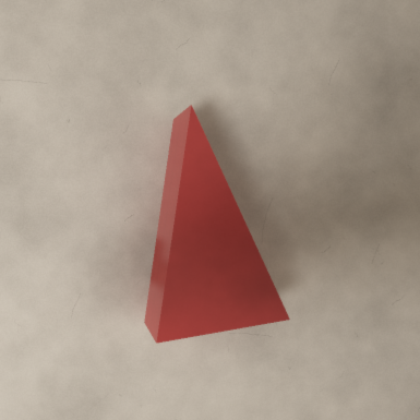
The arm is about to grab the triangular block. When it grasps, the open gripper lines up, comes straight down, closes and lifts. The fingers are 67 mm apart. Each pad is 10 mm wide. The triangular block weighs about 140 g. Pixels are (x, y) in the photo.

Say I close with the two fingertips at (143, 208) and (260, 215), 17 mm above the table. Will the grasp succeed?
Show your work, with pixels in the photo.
Way in: clear.
The fingers overlap it by 19 mm from their tips.
Width at the pads: 37 mm
Once gripped, the pads press on it about 15° from head-on.
Weight: about 140 g
Center of mass: (201, 254), 24 mm horizontally from the middle of where it's gripped
The pads can hold that.
Answer: Yes
